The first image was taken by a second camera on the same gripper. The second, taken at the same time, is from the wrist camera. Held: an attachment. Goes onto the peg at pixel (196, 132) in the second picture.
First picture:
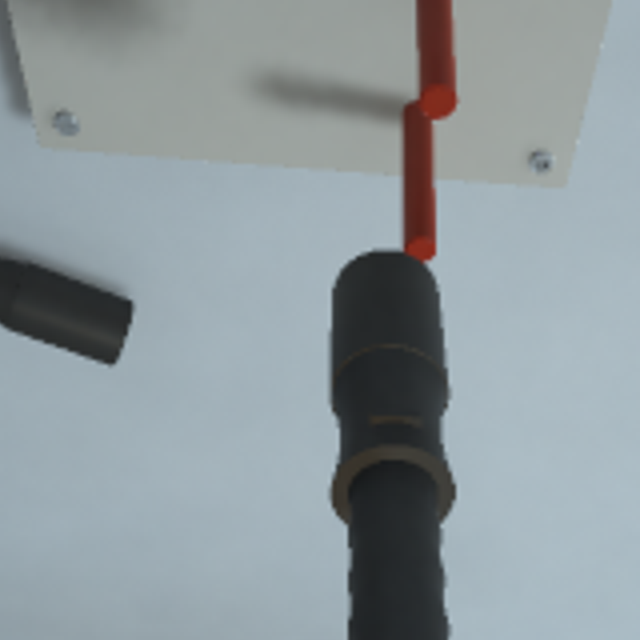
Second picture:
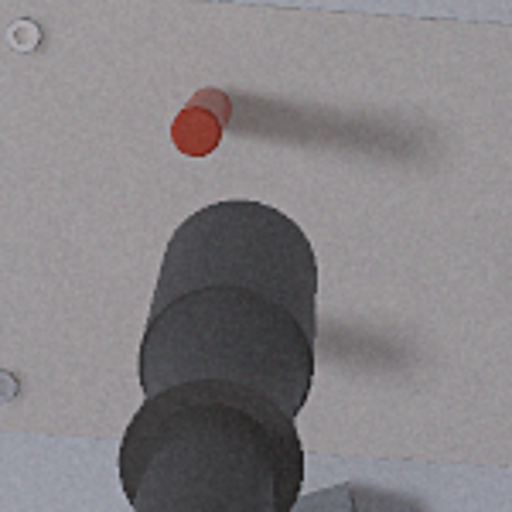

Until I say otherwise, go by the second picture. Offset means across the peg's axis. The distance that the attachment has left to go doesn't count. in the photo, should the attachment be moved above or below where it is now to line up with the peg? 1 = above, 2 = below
1
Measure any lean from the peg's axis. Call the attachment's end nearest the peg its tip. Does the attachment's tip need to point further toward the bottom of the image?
Yes
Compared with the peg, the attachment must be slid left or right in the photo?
Left
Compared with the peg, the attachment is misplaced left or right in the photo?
Right
